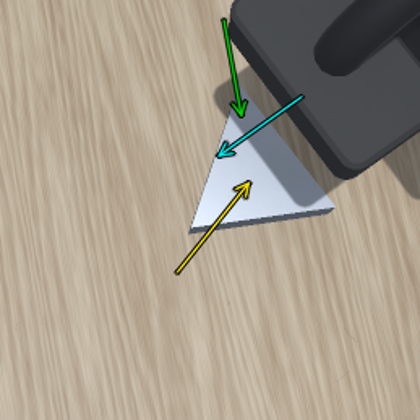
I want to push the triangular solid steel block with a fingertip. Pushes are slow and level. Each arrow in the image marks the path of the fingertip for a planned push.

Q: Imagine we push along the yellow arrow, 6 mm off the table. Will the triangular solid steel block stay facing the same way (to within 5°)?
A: No
